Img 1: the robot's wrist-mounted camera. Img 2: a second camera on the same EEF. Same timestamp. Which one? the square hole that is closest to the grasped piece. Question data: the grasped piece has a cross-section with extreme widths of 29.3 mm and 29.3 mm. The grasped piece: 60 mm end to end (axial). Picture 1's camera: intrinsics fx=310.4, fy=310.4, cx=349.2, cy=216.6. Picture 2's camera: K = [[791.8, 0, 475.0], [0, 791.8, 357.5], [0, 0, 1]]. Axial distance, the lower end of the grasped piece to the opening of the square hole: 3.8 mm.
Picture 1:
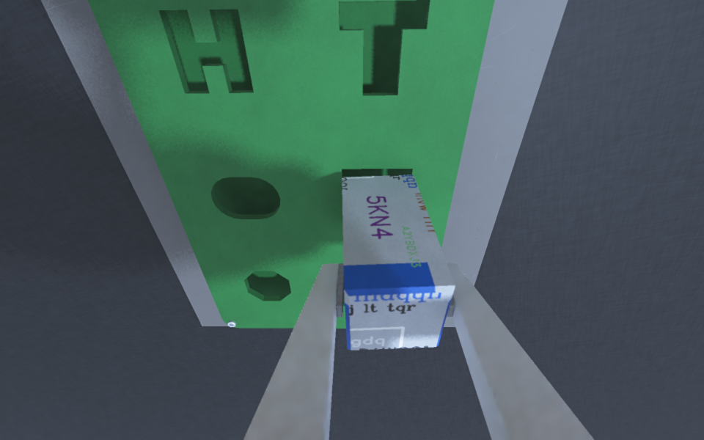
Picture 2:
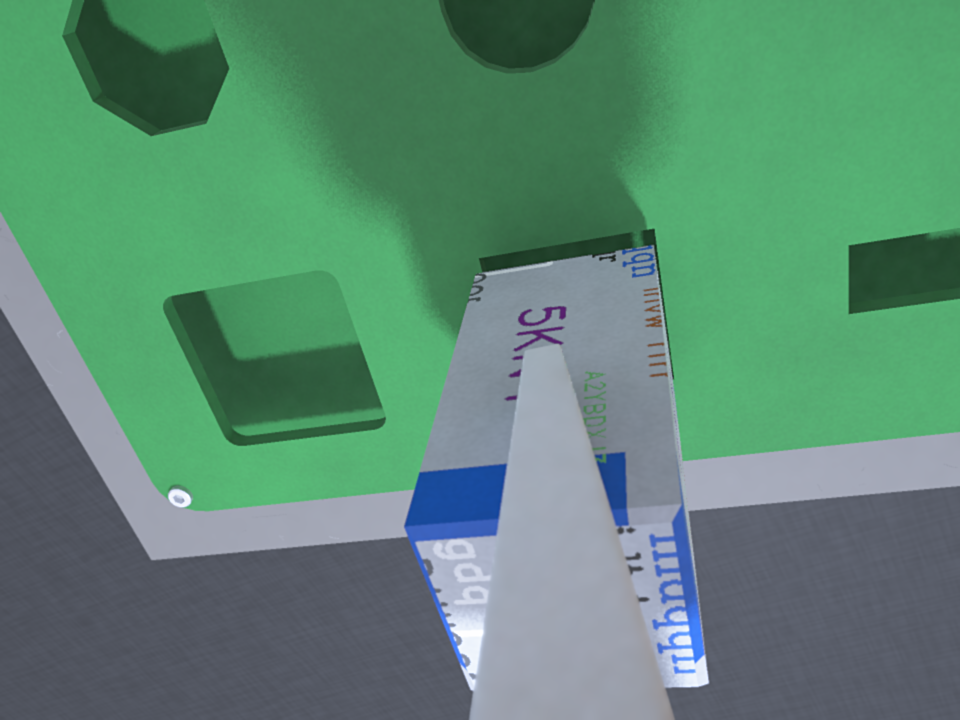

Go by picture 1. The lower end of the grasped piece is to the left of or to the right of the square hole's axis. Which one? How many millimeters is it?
0.0 mm
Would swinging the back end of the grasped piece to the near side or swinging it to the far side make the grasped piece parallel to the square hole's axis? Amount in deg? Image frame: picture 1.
Near side, 2°
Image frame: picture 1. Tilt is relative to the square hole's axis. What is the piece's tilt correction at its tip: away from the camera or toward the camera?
The tip needs 2° away from the camera.
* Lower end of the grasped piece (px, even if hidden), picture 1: [376, 203]
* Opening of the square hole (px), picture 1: [375, 198]
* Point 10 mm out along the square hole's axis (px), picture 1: [377, 211]
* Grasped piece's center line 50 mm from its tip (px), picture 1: [391, 295]
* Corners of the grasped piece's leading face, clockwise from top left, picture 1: [344, 178], [409, 175], [404, 225], [346, 228]
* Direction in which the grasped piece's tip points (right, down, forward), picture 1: [-0.03, -0.61, 0.79]
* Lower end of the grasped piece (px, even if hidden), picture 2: [578, 331]
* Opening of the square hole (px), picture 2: [579, 320]
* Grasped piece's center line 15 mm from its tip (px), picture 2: [575, 381]
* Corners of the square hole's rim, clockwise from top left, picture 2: [478, 258], [654, 228], [674, 379], [514, 399]
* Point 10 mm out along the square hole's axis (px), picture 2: [578, 349]
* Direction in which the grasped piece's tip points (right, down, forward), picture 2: [0.14, -0.56, 0.82]
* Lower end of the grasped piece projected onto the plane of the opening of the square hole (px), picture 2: [578, 320]
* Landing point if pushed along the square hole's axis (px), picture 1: [375, 198]
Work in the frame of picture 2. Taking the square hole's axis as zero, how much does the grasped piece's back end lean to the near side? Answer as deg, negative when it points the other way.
-3
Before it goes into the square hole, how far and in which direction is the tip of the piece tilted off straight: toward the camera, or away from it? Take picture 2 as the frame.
3° toward the camera
